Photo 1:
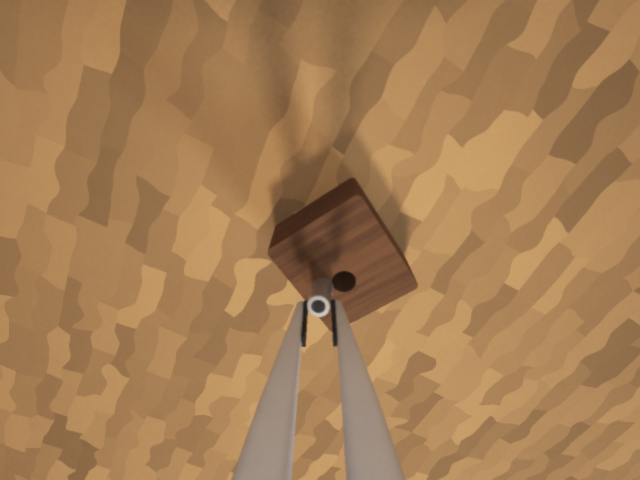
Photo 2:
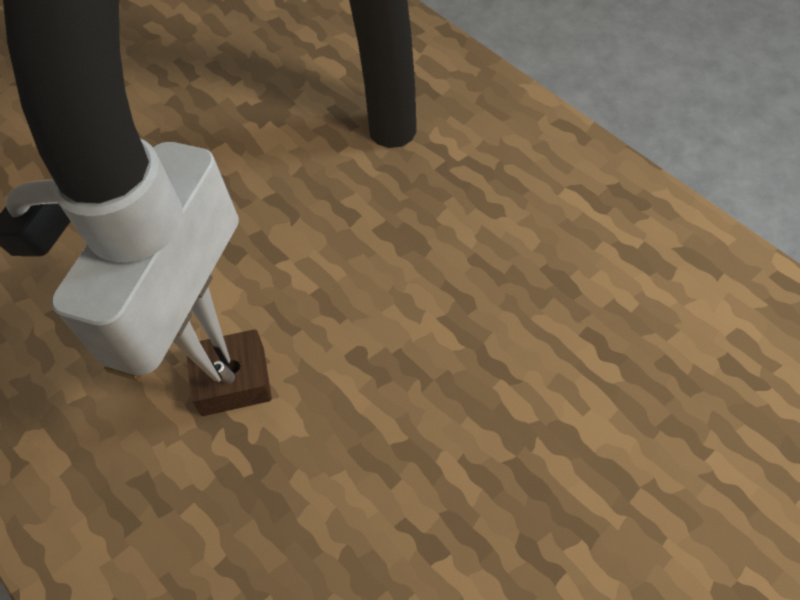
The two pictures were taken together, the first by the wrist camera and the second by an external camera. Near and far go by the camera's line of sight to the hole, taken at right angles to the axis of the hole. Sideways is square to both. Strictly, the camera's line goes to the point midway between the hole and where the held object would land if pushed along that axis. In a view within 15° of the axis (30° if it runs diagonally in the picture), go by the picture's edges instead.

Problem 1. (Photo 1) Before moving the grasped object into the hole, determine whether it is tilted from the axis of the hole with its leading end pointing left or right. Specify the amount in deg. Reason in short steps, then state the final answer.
Leading end at (323, 287)
20 mm back along its center line: (318, 304)
If it were straight, that would be at (323, 311)
The difference has a component of 4.1 px left
At about 2.23 px/mm, that's 4.1 / 2.23 = 1.8 mm
Its rear end leans asin(1.8 / 20) = 5° that way, so its leading end points right
Answer: right, 5 degrees

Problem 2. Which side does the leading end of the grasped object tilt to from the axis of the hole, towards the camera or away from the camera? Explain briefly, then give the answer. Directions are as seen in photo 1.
Leading end at (323, 287)
20 mm back along its center line: (318, 304)
If it were straight, that would be at (323, 311)
The difference has a component of 6.3 px towards the camera
At about 1.85 px/mm, that's 6.3 / 1.85 = 3.4 mm
Its rear end leans asin(3.4 / 20) = 10° that way, so its leading end points away from the camera
Answer: away

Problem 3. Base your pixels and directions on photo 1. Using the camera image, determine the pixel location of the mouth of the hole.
(344, 281)

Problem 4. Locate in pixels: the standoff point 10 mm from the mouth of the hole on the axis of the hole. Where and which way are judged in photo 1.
(345, 292)

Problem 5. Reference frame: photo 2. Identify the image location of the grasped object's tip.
(228, 378)

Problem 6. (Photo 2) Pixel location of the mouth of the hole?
(232, 366)

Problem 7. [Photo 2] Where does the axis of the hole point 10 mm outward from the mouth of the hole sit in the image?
(230, 361)

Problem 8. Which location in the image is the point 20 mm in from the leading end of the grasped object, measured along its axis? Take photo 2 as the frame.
(218, 368)

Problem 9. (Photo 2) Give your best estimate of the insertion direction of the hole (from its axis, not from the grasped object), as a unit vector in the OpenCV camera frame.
[0.02, 0.53, 0.85]

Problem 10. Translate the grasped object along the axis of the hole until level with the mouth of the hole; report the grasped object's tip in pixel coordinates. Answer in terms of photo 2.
(229, 378)

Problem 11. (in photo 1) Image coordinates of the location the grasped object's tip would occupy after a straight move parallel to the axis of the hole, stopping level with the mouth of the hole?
(323, 285)

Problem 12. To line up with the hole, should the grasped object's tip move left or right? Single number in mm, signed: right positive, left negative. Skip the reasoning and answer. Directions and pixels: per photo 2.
+6.5

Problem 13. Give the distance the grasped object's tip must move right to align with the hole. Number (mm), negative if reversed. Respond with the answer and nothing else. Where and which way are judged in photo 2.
+6.5
